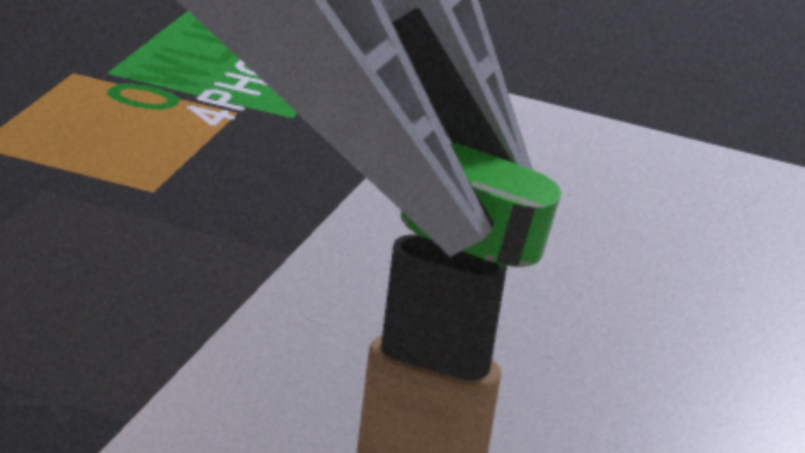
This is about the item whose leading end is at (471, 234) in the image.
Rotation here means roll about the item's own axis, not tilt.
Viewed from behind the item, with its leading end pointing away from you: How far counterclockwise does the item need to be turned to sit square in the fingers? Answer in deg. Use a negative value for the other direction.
-3.7

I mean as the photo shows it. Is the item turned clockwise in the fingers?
No

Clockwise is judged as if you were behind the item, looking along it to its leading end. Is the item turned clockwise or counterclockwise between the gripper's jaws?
Counterclockwise
